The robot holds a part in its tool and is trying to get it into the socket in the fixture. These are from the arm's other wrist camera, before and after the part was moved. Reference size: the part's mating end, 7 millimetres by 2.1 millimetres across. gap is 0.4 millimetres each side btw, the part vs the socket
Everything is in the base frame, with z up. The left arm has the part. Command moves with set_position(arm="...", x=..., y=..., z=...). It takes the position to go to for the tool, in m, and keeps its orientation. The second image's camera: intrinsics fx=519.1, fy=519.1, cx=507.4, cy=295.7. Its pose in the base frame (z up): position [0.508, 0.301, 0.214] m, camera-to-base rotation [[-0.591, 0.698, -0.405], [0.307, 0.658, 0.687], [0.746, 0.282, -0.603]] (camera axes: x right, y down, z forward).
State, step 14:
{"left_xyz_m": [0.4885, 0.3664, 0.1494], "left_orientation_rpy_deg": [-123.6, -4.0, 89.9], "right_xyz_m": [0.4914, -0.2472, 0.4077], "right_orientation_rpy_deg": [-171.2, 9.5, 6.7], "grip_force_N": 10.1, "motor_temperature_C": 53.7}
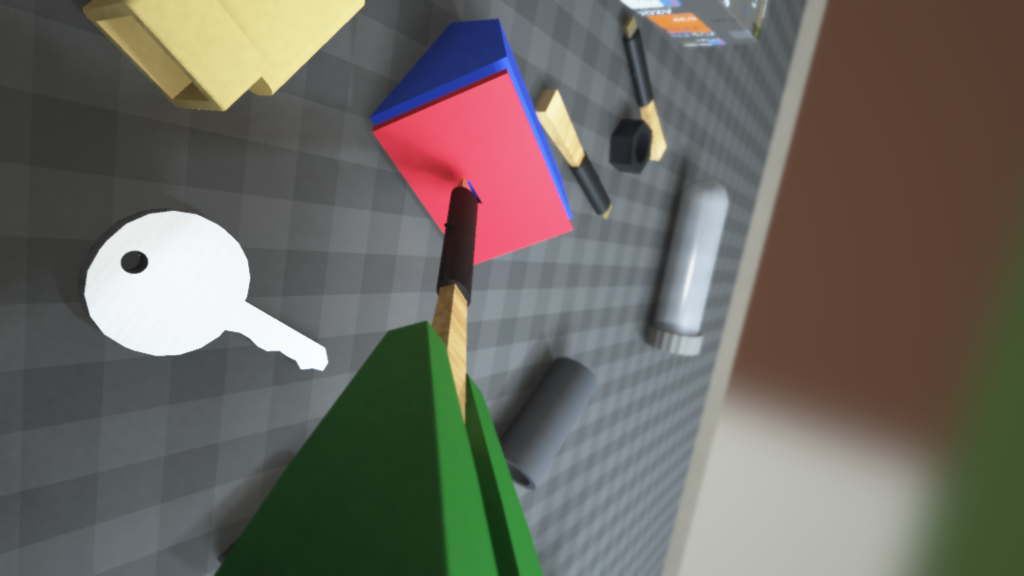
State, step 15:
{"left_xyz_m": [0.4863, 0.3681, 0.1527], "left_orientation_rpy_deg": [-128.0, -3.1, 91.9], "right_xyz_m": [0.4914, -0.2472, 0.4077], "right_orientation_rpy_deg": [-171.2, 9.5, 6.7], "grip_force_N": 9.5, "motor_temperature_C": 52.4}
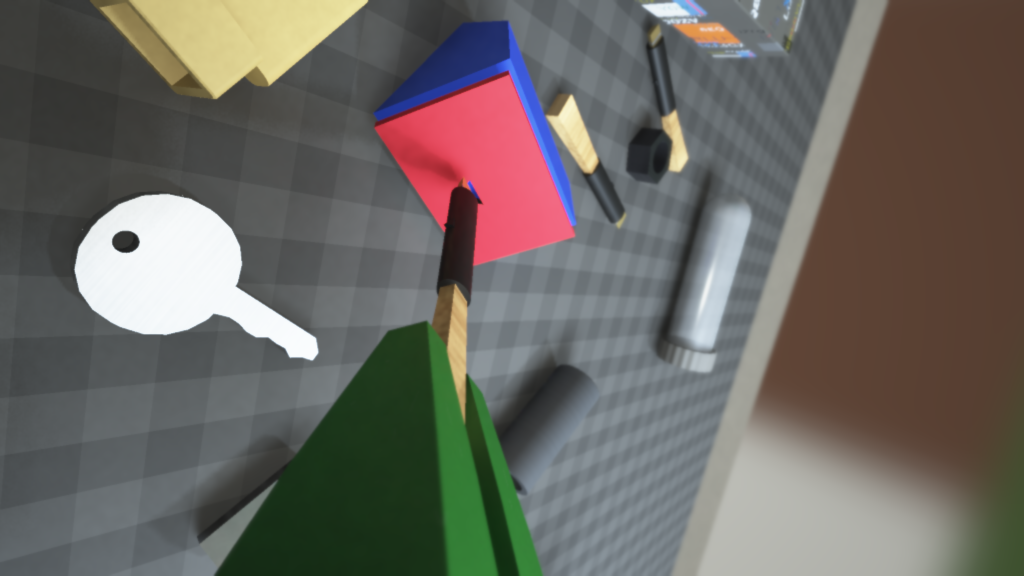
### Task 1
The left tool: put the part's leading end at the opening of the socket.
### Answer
set_position(arm="left", x=0.4840, y=0.3721, z=0.1507)
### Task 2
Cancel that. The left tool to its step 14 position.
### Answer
set_position(arm="left", x=0.4885, y=0.3664, z=0.1494)
